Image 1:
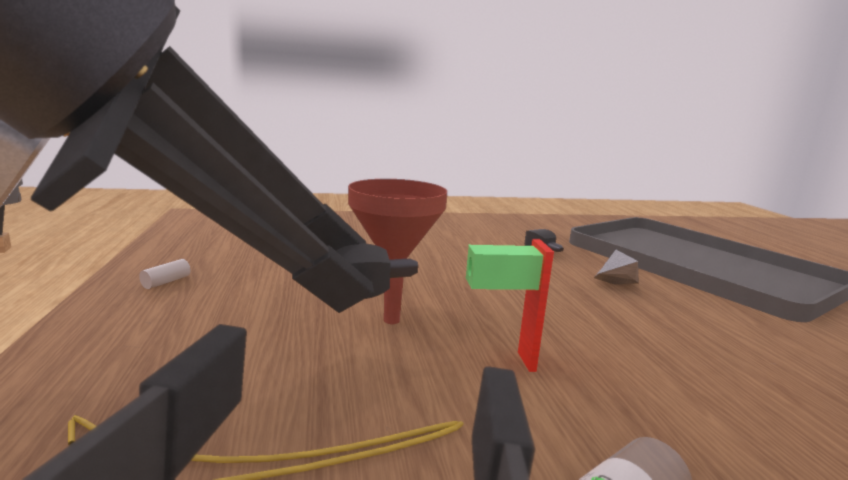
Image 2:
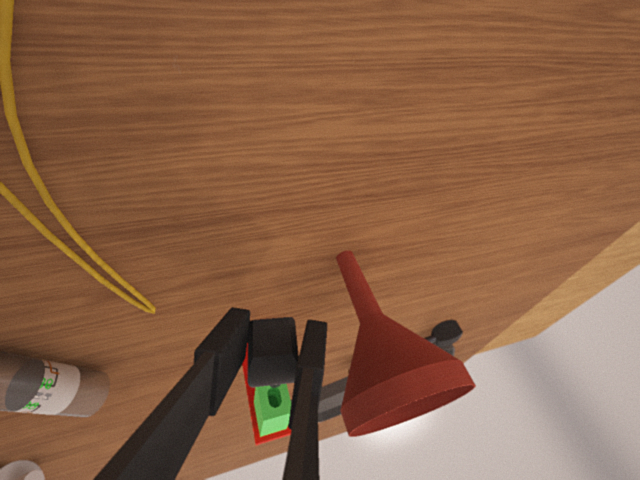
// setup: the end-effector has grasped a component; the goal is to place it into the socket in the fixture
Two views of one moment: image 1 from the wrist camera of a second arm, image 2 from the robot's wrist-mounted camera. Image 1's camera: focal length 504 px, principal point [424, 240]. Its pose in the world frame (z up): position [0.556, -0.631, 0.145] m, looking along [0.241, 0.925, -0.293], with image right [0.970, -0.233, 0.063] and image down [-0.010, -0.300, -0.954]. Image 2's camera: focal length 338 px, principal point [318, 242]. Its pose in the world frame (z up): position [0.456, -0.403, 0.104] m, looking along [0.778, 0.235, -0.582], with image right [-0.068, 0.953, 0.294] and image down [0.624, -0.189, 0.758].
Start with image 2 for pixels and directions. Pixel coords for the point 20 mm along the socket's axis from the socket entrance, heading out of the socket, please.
[277, 384]

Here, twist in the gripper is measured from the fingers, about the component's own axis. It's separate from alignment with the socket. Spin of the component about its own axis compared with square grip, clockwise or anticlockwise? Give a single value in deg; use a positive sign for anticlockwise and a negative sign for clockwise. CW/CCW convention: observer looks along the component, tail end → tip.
15

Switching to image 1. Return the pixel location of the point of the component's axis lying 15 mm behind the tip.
[388, 269]

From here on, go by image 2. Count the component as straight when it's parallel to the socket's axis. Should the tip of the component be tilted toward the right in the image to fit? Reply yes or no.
no

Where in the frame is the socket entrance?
[274, 397]

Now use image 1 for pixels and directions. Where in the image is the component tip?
[417, 267]

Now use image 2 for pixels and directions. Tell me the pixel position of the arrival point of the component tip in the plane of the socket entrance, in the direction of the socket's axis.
[270, 398]

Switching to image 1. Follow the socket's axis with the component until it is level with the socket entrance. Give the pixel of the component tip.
[470, 267]

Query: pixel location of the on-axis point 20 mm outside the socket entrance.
[432, 265]

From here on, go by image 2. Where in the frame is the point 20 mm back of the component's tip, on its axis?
[273, 361]

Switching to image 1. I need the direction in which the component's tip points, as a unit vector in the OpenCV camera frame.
[0.98, -0.06, 0.21]

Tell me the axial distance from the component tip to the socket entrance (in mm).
28

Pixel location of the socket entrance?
[470, 266]

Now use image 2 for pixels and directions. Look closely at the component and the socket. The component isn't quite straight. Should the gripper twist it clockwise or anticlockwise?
anticlockwise

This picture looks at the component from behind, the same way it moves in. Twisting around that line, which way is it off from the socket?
Clockwise.

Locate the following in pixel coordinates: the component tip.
[274, 379]

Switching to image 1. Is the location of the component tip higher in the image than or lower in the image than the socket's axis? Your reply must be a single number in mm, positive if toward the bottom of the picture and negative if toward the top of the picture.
1

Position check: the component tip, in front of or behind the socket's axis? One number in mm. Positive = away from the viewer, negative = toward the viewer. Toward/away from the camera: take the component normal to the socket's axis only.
-2

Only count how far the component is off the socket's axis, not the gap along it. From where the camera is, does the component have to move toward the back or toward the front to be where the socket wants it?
back

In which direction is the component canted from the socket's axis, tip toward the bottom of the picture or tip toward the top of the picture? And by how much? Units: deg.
5° up
